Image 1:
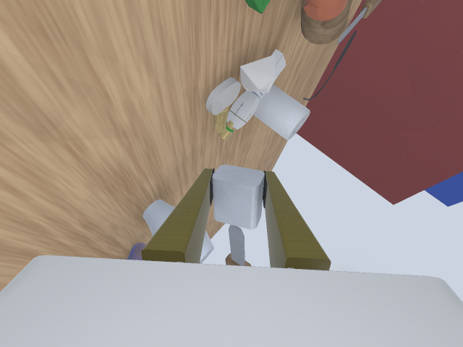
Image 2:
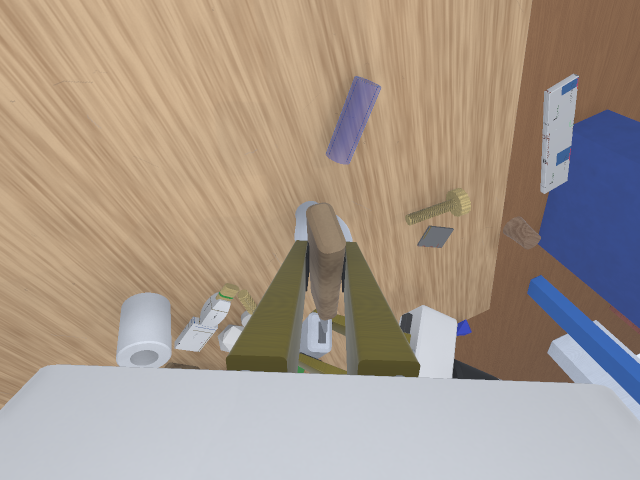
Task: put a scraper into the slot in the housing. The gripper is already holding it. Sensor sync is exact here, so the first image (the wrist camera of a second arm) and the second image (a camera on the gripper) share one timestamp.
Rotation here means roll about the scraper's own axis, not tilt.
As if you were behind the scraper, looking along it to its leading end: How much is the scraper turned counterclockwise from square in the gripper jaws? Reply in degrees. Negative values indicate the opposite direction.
19
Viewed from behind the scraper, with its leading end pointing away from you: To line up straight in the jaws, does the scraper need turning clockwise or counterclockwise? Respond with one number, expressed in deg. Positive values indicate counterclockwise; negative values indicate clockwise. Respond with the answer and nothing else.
-19
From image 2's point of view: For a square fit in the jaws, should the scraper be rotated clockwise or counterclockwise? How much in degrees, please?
Clockwise, 19°
